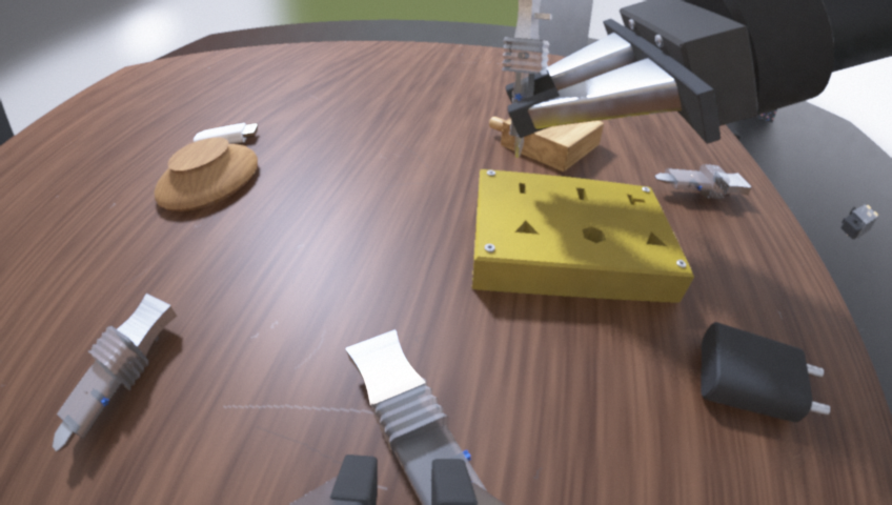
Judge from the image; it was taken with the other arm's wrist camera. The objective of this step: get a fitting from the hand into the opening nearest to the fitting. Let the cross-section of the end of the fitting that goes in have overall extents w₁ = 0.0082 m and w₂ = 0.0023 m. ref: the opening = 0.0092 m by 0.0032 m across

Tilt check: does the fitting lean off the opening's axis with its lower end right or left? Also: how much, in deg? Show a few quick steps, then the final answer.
Lower end at (517,157)
50 mm back along its center line: (526,46)
If it were straight, that would be at (530,49)
The difference has a component of 4.2 px left
At about 2.44 px/mm, that's 4.2 / 2.44 = 1.7 mm
Its top leans asin(1.7 / 50) = 2° that way, so its lower end points right
Answer: 2° right
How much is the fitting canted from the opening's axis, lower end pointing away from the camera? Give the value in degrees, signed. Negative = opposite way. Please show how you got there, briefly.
If it were straight, the fitting would be seen about 62° from end-on
It's seen about 75° from end-on
Its top leans 75 - 62 = 13° away from the camera, so its lower end points toward the camera
Answer: -13
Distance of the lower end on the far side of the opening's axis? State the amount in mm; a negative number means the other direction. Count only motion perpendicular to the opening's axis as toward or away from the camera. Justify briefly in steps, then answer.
Lower end at (517,157), opening at (522,188)
Gap along the axis ≈ 15.1 mm
Pushed straight in, it lands at (514,184)
Its miss has a component of 2.1 px away from the camera
Scale that way ≈ 1.11 px/mm
Offset = 2.1 / 1.11 = 1.9 mm
Answer: 1.9
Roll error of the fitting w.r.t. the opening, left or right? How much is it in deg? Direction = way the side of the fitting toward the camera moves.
19° left
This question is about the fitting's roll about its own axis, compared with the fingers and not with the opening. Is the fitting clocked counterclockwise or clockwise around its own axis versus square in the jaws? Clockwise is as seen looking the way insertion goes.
clockwise
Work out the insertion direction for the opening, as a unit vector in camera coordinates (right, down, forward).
[-0.02, 0.74, 0.67]
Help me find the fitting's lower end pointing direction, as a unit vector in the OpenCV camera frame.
[-0.03, 0.87, 0.49]
